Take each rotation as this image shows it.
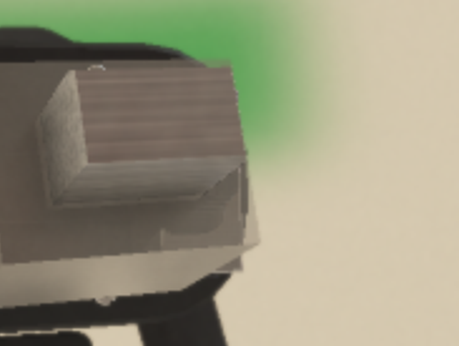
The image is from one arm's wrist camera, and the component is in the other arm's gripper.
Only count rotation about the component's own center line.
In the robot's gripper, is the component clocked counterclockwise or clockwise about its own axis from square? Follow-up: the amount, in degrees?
Counterclockwise, 2°
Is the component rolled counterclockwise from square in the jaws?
Yes
